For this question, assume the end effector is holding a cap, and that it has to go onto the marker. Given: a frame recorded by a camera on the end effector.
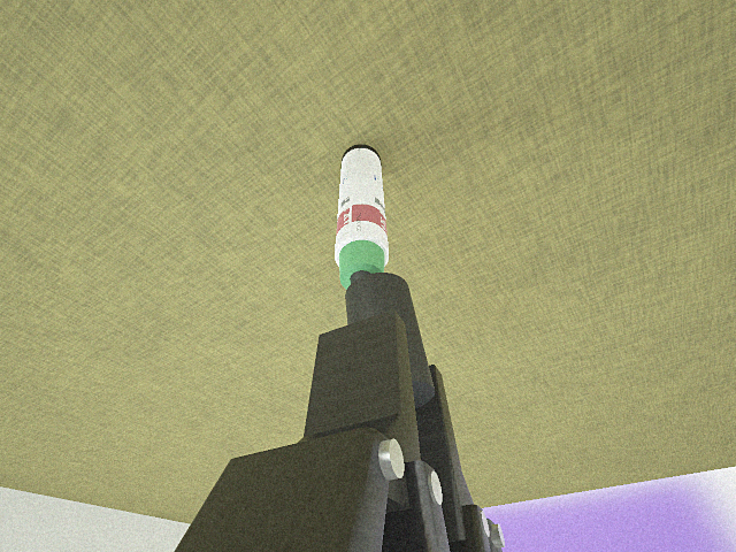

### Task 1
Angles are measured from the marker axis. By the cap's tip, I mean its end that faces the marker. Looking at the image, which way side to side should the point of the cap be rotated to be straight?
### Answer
Right
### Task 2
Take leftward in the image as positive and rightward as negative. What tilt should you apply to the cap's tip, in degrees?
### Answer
-5°
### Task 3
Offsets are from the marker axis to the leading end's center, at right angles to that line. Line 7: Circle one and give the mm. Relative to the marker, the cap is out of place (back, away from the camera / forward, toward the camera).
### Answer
Forward, toward the camera, 1.9 mm
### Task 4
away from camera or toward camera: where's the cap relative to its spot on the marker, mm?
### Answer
toward camera, 1.9 mm
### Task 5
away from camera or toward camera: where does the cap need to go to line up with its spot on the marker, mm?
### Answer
away from camera, 1.9 mm
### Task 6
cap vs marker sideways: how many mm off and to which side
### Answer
4.6 mm, right
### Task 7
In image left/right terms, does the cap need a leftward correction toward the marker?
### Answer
Yes
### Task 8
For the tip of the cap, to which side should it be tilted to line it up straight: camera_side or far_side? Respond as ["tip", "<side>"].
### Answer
["tip", "far_side"]
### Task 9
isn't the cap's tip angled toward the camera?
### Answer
yes
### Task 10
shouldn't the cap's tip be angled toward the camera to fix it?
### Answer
no
